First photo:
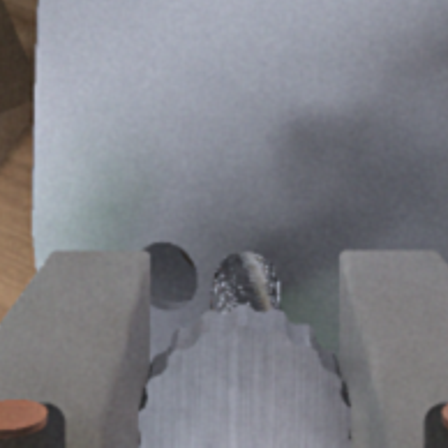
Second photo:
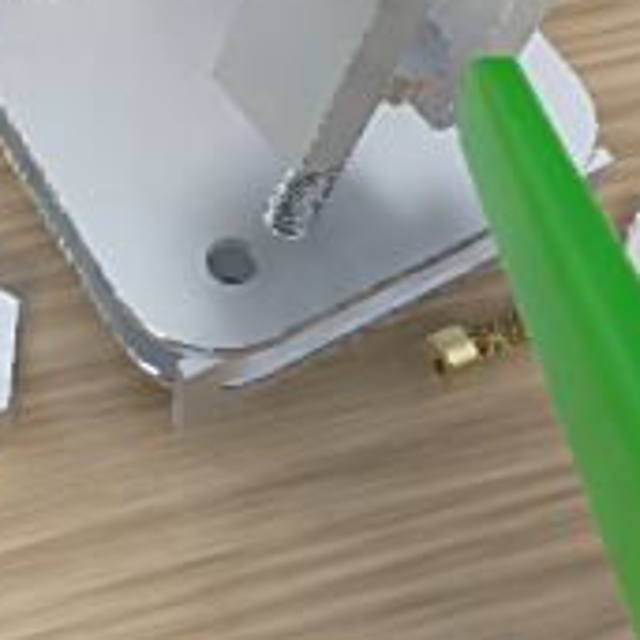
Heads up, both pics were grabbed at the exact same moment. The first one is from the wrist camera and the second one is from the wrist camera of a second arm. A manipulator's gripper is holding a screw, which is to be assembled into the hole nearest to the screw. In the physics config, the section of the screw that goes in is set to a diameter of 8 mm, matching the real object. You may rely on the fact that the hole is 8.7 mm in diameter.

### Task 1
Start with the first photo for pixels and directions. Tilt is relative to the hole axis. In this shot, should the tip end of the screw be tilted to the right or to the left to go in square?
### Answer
It should be tilted to the right.
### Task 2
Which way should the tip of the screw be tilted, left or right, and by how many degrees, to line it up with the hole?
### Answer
Right, 20 degrees
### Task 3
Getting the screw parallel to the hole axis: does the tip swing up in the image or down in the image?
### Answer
up
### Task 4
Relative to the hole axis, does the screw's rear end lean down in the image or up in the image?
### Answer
up
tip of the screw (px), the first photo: (245, 282)
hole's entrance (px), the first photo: (165, 276)
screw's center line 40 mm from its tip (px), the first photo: (245, 420)
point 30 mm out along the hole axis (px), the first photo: (50, 371)
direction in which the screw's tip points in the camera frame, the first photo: [0.00, 0.00, 1.00]
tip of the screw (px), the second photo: (286, 221)
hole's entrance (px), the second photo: (232, 260)
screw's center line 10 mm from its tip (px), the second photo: (307, 181)
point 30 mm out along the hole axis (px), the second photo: (246, 165)
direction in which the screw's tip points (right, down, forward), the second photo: [-0.27, 0.71, 0.65]
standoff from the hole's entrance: 1 mm
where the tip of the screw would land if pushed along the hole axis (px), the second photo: (285, 225)
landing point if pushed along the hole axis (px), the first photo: (248, 278)
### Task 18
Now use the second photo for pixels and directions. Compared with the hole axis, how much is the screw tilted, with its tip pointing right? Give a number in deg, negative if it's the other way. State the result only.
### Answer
-13
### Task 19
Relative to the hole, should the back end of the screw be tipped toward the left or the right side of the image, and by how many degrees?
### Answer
Toward the left side, 13 degrees
